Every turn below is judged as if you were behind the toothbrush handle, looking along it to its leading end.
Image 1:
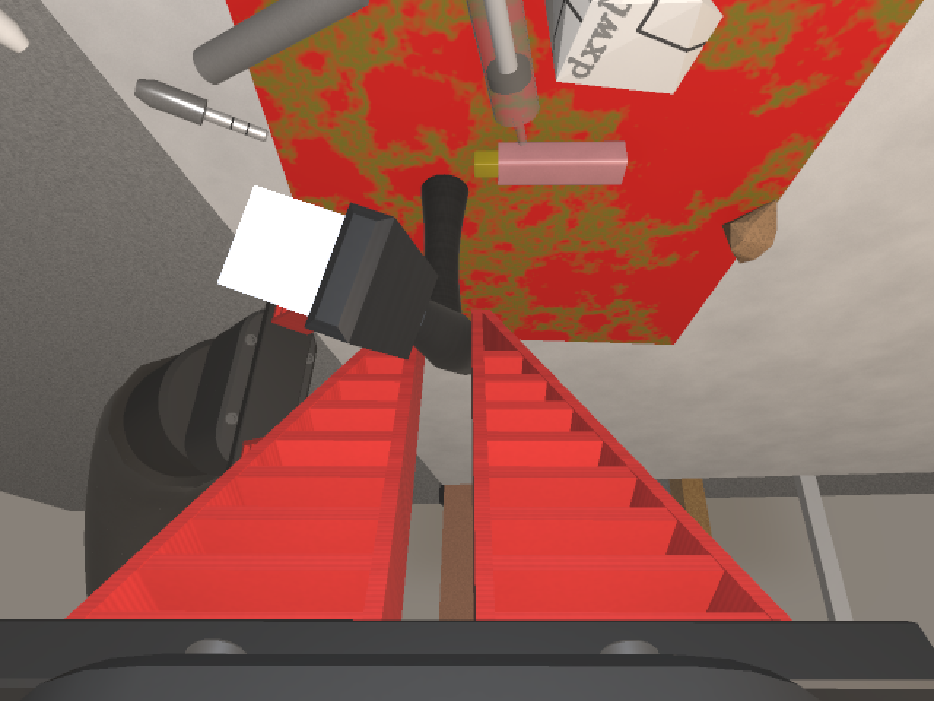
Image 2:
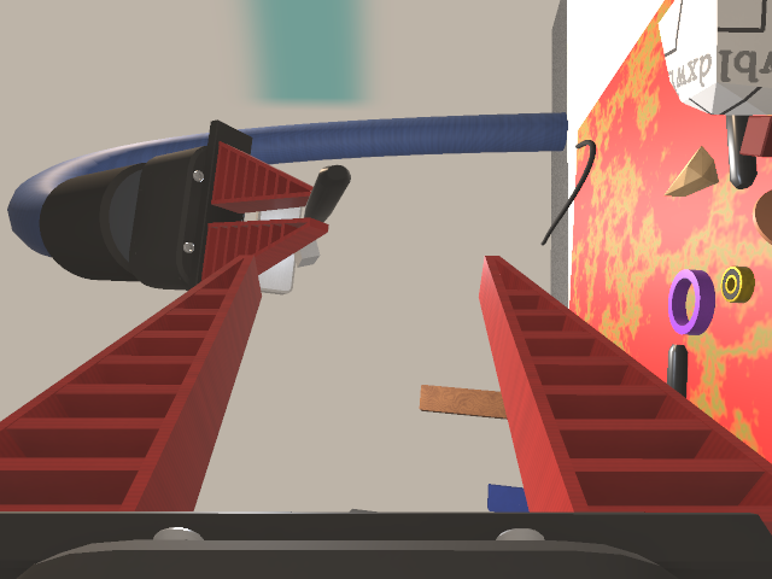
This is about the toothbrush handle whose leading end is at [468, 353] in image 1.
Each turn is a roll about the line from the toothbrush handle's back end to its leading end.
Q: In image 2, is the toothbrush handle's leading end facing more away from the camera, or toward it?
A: toward
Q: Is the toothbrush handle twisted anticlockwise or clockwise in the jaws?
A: clockwise
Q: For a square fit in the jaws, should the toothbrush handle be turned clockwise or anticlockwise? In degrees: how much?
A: anticlockwise, 20 deg
